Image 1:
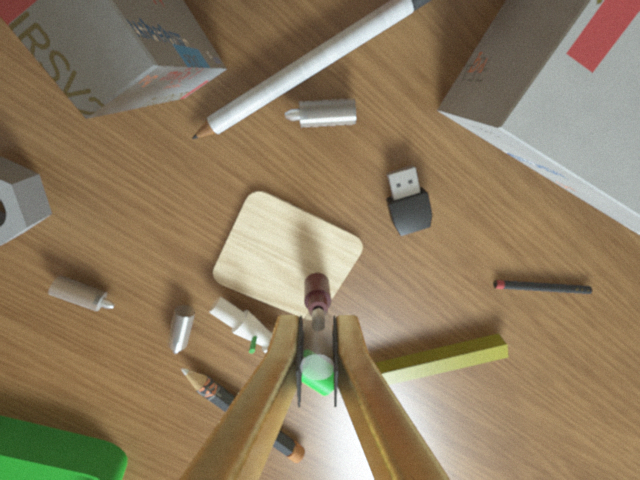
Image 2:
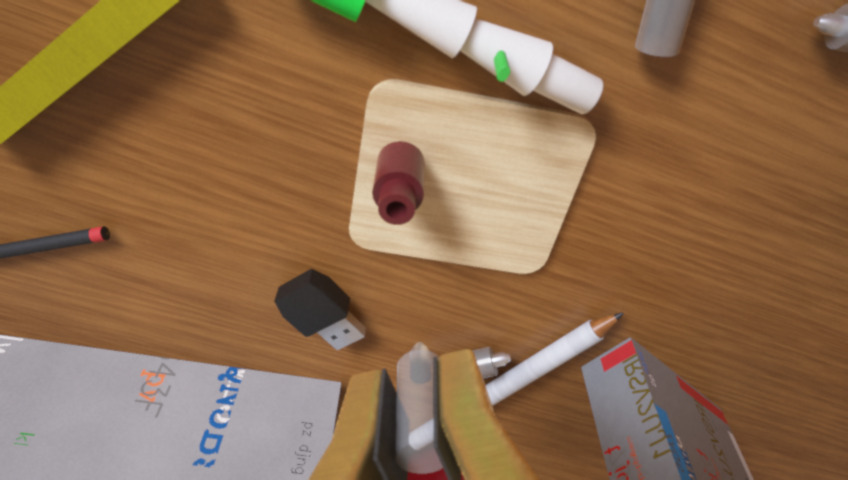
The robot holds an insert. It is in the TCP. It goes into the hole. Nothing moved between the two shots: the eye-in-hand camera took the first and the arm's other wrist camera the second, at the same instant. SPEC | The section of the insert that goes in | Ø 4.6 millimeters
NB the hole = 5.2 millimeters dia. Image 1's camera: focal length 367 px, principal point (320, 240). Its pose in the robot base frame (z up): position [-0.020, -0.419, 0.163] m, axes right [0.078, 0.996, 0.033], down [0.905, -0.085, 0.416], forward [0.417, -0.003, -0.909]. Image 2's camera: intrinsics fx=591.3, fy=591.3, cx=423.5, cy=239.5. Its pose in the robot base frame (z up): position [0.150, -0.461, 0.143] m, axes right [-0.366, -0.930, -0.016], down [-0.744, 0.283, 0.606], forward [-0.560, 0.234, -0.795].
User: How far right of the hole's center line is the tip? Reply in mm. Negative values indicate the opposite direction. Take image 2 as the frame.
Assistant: 7.2

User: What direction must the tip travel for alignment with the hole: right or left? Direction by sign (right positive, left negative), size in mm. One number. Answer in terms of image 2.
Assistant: -7.2

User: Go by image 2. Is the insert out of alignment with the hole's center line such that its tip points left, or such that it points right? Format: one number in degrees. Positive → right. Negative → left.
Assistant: -2

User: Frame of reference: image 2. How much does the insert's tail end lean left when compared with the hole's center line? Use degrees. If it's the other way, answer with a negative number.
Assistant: -2

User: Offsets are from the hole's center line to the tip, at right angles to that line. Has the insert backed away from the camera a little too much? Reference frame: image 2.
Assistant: Yes
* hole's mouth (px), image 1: (318, 310)
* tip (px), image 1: (318, 310)
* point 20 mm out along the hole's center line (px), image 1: (319, 339)
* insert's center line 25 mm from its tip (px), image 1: (317, 359)
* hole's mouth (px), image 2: (396, 210)
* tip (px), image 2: (419, 345)
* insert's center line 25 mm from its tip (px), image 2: (422, 443)
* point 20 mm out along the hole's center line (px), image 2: (391, 262)
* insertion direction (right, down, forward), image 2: [0.02, -0.61, 0.80]
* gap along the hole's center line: 27.0 mm
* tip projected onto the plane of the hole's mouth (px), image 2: (422, 267)
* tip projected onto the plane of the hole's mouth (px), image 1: (316, 273)
